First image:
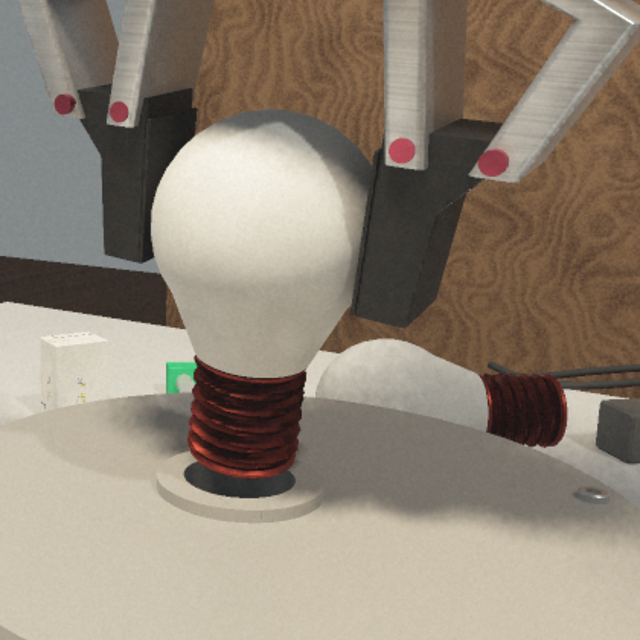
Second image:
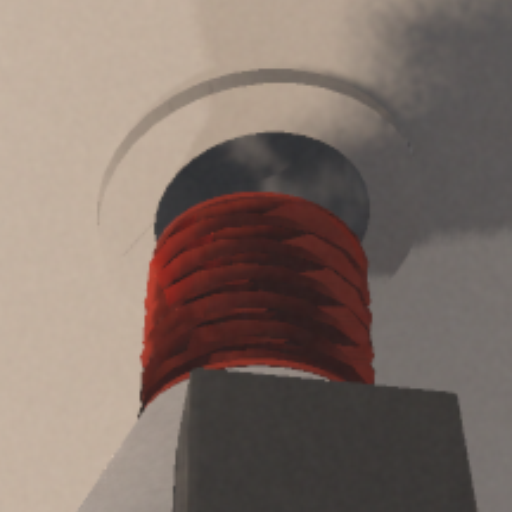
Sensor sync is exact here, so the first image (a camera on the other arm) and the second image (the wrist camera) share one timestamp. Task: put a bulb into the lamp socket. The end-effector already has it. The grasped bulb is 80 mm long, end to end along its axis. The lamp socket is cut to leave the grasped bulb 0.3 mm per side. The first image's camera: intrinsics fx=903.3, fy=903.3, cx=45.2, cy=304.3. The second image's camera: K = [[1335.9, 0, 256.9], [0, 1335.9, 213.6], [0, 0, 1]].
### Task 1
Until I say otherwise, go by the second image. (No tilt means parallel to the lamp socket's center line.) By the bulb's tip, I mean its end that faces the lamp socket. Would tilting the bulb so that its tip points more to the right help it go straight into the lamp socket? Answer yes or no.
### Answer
no

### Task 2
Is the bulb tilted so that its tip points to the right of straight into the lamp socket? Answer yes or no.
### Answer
yes

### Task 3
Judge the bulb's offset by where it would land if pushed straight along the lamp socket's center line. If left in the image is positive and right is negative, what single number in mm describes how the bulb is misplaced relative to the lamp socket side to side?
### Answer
+1.7 mm

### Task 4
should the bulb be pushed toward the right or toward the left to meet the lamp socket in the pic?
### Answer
toward the right

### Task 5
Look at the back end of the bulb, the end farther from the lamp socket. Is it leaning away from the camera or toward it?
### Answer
Away

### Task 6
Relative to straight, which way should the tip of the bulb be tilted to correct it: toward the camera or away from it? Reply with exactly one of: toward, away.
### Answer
away

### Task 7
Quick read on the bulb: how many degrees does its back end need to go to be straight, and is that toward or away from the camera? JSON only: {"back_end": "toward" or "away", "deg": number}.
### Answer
{"back_end": "toward", "deg": 5}
